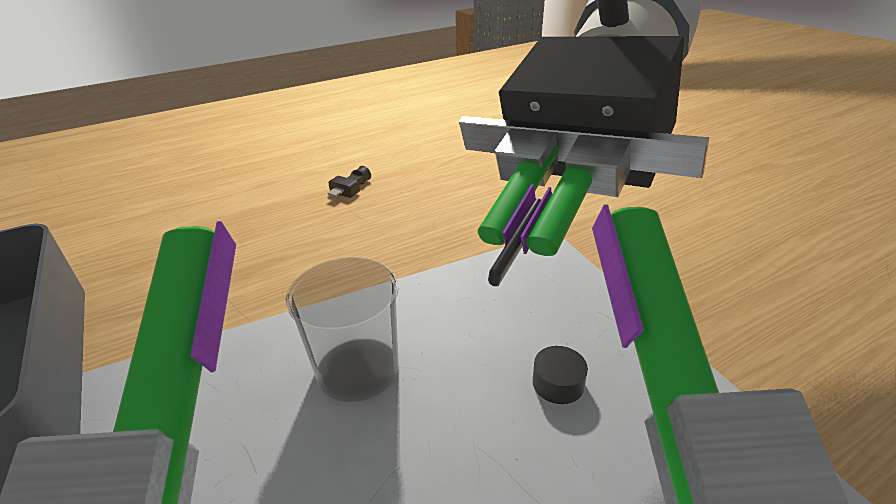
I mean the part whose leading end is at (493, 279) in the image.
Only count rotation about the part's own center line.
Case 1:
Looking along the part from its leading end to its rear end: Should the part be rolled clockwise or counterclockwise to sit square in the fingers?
Counterclockwise

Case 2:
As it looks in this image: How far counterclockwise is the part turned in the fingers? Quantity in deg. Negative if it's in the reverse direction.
-17

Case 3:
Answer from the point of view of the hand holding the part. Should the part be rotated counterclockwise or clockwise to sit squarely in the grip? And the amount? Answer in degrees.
Clockwise, 17°

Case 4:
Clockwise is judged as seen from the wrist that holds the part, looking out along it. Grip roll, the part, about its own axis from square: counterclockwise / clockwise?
Counterclockwise
